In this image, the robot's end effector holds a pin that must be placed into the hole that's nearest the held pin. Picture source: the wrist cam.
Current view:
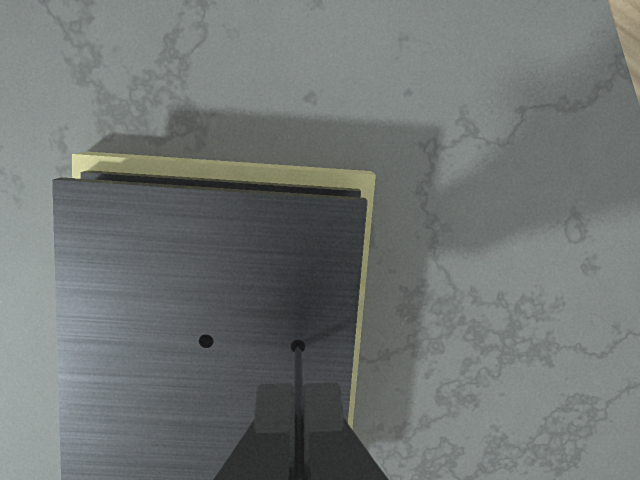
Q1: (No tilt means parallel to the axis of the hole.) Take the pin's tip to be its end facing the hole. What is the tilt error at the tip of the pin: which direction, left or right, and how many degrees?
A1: Left, 2°
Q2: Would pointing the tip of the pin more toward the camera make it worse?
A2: Yes
